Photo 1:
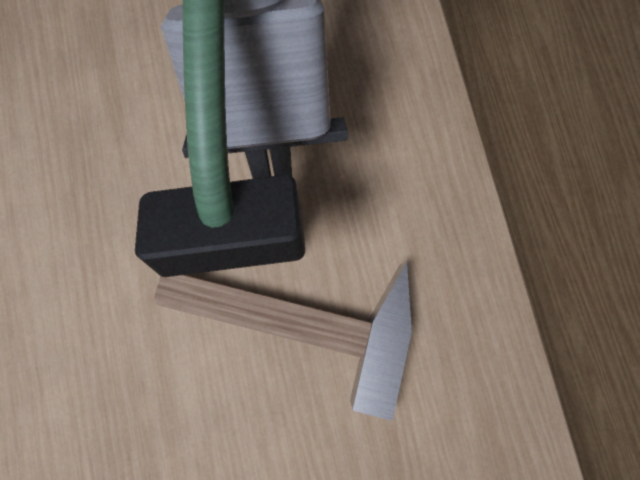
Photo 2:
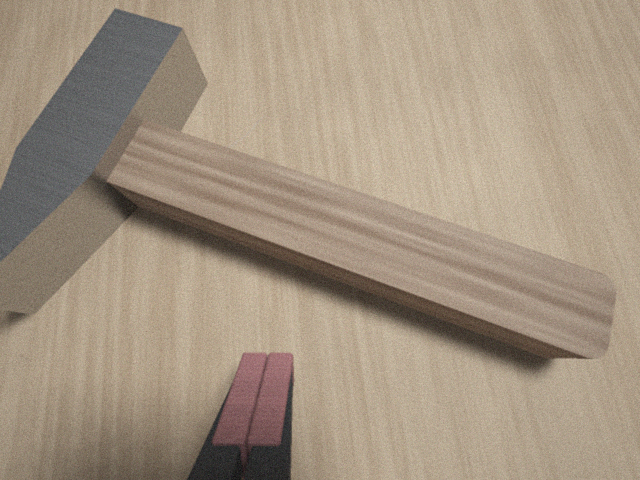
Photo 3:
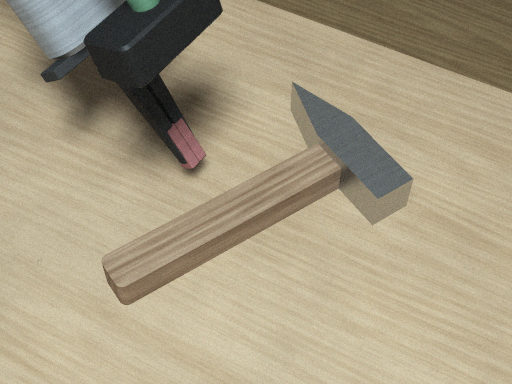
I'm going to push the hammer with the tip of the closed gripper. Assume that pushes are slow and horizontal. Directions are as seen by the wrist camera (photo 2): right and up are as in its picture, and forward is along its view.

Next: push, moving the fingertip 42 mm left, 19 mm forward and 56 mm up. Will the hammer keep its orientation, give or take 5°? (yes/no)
no

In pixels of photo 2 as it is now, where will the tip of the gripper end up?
(147, 172)
